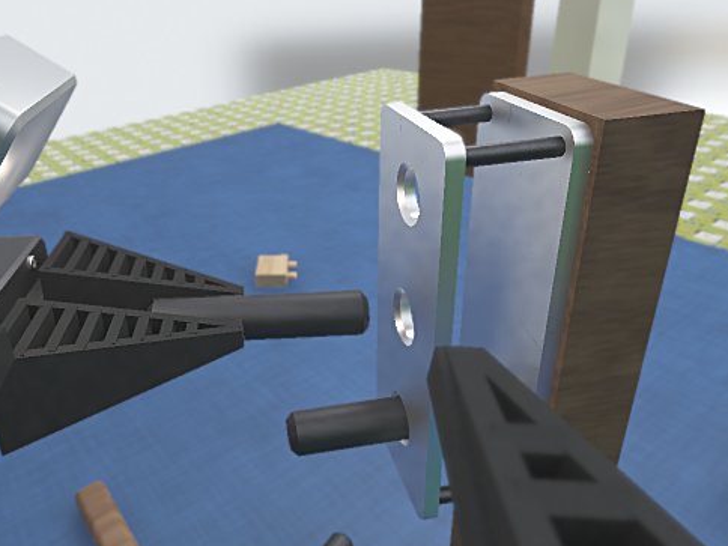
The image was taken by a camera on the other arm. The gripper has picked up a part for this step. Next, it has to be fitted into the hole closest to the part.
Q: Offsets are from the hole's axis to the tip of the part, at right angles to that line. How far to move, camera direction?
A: 6.7 mm toward the camera.

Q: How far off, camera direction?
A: 6.7 mm too far from the camera.

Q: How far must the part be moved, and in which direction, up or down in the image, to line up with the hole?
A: 2.8 mm down

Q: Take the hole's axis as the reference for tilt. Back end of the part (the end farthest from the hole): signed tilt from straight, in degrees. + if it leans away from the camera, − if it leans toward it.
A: 5°

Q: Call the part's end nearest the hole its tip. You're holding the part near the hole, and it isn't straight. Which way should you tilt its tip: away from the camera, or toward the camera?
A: away

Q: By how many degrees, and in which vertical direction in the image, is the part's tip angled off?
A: 5° down

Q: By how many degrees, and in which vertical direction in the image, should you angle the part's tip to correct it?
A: 5° up

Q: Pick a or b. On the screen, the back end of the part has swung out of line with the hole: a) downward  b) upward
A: b
